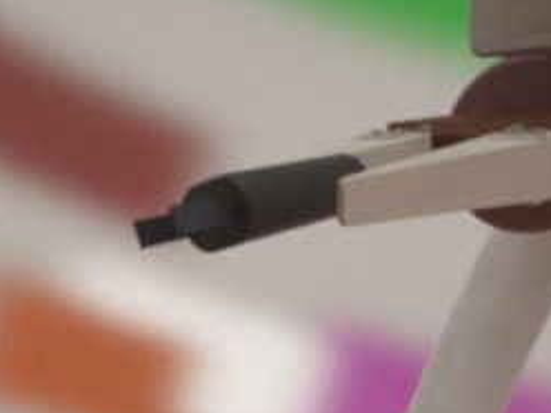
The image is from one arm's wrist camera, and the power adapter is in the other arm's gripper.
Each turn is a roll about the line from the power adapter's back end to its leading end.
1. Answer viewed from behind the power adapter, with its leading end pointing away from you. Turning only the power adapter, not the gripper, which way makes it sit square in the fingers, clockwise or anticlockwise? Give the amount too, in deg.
anticlockwise, 18.4 degrees
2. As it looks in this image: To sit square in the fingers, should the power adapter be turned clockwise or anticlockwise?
clockwise
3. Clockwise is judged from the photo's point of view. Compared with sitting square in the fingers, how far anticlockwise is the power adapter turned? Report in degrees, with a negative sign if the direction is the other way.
18.4
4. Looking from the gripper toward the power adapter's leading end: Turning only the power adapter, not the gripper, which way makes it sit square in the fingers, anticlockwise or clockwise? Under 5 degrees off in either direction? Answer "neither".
anticlockwise
